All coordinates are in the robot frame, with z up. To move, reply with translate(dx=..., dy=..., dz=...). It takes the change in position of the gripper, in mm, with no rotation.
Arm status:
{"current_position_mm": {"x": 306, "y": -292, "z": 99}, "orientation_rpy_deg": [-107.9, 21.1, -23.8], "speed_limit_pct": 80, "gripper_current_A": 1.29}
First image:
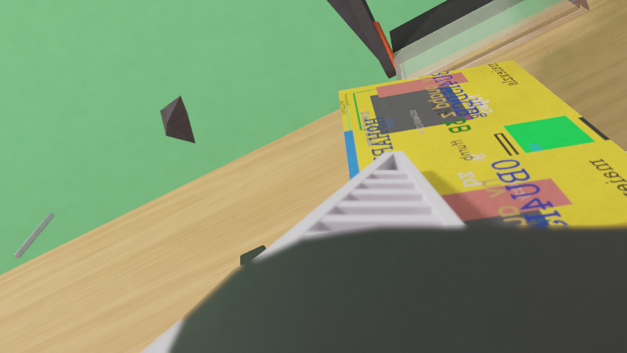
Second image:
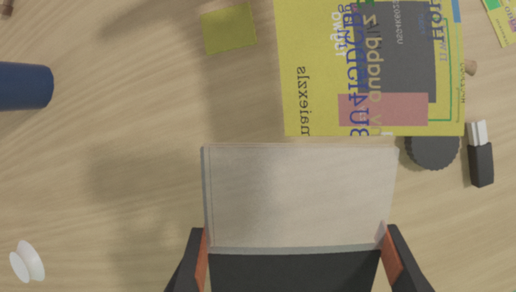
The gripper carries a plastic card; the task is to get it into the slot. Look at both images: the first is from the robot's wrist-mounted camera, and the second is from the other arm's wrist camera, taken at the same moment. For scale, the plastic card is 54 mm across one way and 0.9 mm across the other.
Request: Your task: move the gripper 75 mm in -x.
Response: translate(dx=-75, dy=0, dz=0)
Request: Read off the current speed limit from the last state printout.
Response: 80%
